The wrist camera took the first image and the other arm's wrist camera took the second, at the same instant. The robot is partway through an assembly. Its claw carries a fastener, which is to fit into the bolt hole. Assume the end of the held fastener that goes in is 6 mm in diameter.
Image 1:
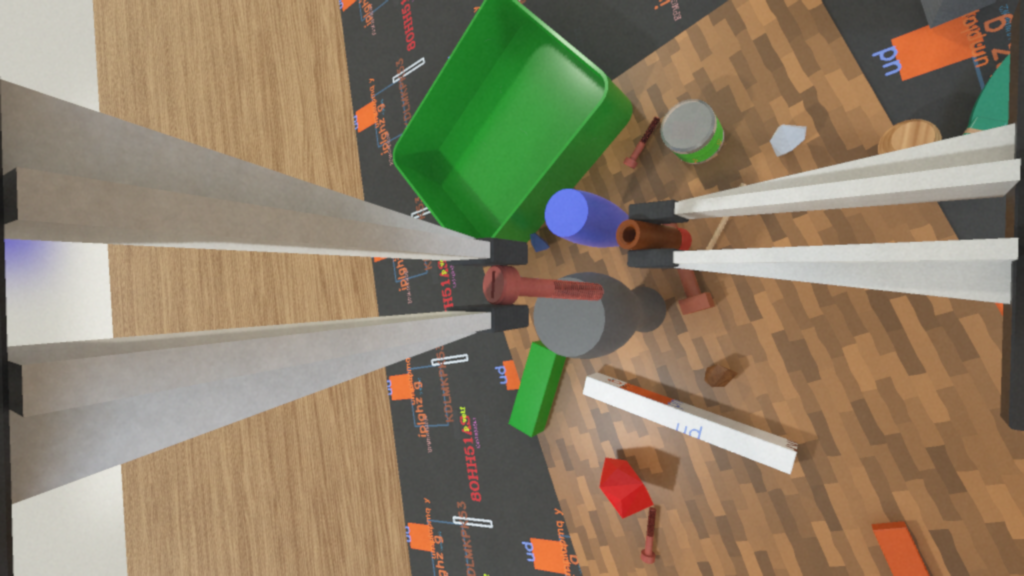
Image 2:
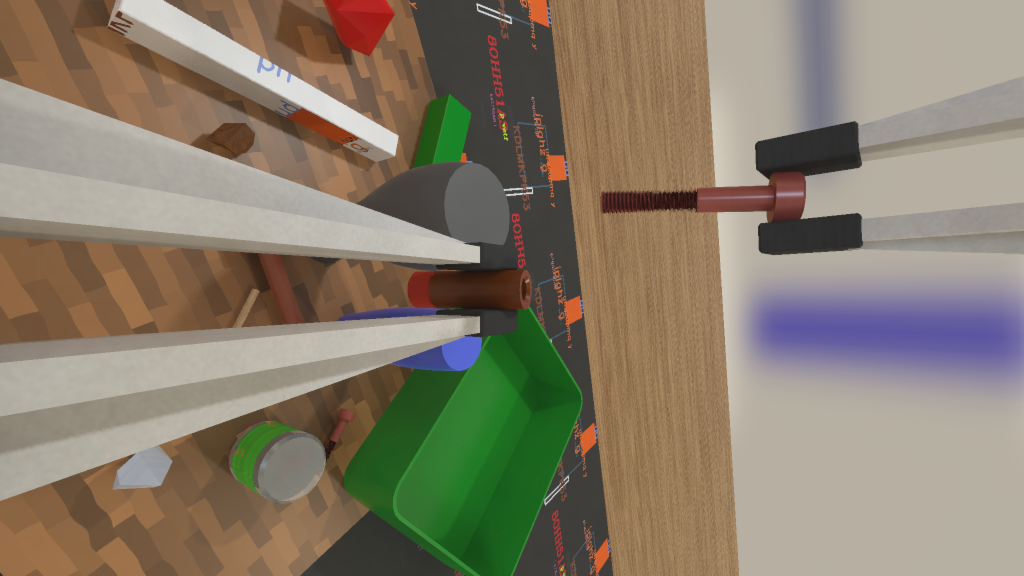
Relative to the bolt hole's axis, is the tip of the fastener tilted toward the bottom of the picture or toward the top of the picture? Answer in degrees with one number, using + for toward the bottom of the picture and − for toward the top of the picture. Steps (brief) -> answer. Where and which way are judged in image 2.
Tip at [602, 202]
30 mm back along its center line: [733, 199]
If it were straight, that would be at [733, 194]
The difference has a component of 5.0 px toward the bottom of the picture
At about 4.39 px/mm, that's 5.0 / 4.39 = 1.1 mm
Its tail end leans asin(1.1 / 30) = 2° that way, so its tip points toward the top of the picture
Final answer: -2
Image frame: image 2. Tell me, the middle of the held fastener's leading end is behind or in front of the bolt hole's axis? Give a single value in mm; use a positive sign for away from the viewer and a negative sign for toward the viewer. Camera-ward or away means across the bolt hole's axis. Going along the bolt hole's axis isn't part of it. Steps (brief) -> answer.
Image 2: tip at [602, 202], bolt hole at [526, 289]
Image 1: tip at [597, 292], bolt hole at [627, 234]
Let g be the gap along the axis, d the offset away from image 2's camera, and s the offset downward in image 2
s ≈ -22.4 mm
In image 2 it looks 19.2 mm out along the axis: 0.95 g + 0.3 d + 0.03 s = 19.2
In image 1 it looks 6.6 mm out along the axis: 0.63 g + 0.75 d + 0.22 s = 6.6
Solving: g = 21.9 mm, d = -3.0 mm
Final answer: -3.0
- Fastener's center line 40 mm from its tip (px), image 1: [502, 285]
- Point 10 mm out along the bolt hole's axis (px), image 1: [610, 231]
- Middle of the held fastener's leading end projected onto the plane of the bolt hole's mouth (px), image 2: [520, 207]
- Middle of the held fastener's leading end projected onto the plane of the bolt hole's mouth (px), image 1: [637, 292]
